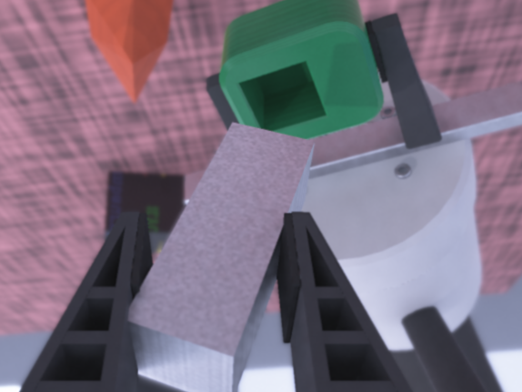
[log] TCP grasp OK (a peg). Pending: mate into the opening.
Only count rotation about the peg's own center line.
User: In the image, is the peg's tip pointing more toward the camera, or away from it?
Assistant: Away
